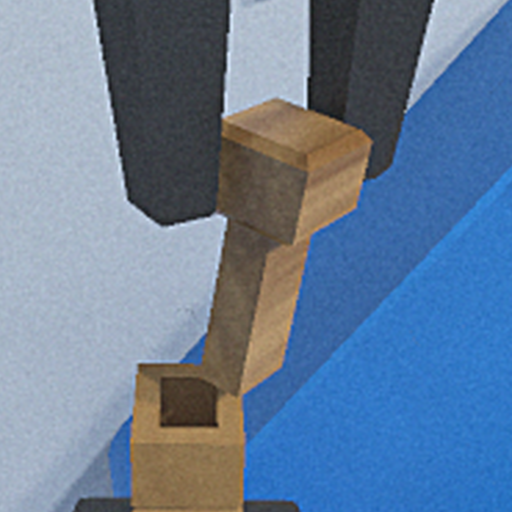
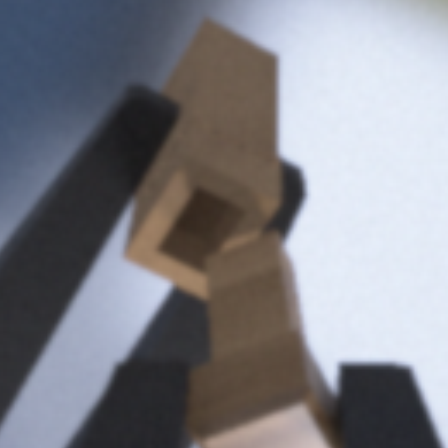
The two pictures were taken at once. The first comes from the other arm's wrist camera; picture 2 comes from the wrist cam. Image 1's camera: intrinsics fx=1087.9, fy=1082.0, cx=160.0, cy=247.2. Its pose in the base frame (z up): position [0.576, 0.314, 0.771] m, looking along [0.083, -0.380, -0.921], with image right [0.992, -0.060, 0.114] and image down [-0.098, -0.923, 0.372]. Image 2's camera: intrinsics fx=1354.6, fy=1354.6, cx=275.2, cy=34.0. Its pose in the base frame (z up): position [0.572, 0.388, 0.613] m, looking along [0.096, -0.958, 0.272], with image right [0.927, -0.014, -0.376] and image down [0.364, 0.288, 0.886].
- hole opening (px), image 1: [188, 401]
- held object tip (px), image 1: [240, 372]
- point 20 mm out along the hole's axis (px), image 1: [189, 227]
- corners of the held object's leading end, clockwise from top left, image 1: [198, 377], [243, 347], [281, 368], [237, 400]
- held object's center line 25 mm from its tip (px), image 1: [285, 153]
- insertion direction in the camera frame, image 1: [0.00, 0.89, 0.45]
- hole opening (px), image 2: [200, 231]
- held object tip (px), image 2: [249, 259]
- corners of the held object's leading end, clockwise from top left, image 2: [204, 256], [275, 228], [293, 262], [223, 290]
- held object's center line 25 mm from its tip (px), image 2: [270, 433]
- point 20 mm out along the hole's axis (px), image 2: [189, 341]
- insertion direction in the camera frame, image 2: [0.00, -0.38, 0.93]
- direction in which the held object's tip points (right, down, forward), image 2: [-0.09, -0.47, 0.88]
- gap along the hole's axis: 2.9 mm
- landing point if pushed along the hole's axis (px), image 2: [250, 245]
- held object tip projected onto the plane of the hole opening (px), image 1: [239, 395]
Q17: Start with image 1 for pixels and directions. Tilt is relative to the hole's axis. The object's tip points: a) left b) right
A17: a
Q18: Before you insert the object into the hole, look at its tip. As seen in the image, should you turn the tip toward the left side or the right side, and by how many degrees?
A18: The right side, 7.7 degrees
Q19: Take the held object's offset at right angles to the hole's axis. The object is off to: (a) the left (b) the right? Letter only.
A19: b
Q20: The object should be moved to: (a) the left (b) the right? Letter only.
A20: a
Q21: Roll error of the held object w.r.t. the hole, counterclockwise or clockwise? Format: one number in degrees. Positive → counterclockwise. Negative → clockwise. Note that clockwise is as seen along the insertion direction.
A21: -36.9
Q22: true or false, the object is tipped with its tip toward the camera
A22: false
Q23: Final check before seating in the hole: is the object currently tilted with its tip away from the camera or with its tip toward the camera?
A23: It is tilted with its tip 2.2° away from the camera.
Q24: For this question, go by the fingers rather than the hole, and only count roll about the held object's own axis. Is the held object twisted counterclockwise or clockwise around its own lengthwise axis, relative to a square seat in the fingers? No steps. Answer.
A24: counterclockwise
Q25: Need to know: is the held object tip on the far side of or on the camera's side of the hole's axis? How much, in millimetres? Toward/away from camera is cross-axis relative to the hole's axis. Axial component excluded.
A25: far side, 1.3 mm
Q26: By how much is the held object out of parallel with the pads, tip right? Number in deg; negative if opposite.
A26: -5.4
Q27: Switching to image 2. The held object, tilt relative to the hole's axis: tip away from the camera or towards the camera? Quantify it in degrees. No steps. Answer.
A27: towards, 5.6°
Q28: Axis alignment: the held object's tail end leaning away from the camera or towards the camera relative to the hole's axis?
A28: away
